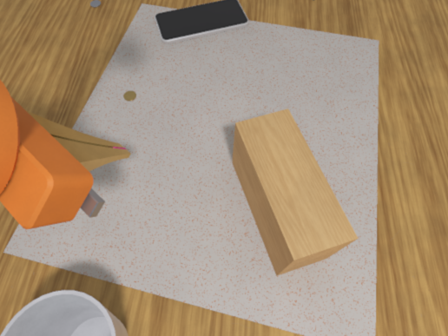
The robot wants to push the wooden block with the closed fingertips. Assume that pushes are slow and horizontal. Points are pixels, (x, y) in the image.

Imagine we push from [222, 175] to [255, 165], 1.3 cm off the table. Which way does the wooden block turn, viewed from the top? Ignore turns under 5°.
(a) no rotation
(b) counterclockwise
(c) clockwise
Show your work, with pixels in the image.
In the image, it goes mostly right.
The center of mass is at [282, 192]. Projected to the push's height, it's at [277, 203].
The push's line passes above the center of mass.
Pushing right, above the center of mass, turns it clockwise.
Answer: c
